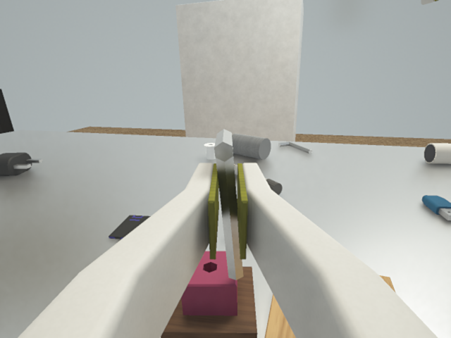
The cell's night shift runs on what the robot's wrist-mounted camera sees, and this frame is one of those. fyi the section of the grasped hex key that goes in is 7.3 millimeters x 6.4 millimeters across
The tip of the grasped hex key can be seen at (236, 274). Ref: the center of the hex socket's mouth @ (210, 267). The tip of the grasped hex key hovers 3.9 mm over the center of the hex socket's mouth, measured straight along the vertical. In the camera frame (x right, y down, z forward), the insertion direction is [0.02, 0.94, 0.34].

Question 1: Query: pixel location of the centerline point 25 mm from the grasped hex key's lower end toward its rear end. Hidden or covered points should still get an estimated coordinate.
(231, 225)
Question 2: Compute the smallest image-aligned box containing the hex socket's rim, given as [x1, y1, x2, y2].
[202, 262, 217, 272]
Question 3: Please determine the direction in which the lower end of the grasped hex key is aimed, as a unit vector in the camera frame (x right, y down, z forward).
[0.09, 0.94, 0.34]
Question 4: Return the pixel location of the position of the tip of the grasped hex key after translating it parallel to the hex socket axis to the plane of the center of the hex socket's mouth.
(236, 281)
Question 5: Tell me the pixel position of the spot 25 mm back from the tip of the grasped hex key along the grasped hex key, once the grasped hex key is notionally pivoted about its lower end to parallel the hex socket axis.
(235, 224)
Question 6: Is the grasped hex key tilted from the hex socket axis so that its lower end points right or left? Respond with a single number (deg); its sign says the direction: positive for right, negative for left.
4
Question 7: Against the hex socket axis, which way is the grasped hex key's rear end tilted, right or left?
left
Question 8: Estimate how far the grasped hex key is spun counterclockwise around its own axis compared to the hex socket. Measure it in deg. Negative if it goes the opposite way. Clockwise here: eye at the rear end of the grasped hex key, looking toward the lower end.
2
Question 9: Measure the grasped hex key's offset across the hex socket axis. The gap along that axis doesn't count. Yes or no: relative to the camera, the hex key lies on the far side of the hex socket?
No
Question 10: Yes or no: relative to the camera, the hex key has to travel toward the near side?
No
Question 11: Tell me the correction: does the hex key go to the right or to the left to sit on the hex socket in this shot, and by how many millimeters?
To the left, 11.6 millimeters
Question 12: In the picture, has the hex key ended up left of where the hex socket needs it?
No
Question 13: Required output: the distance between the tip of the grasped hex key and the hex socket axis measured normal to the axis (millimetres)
15.6
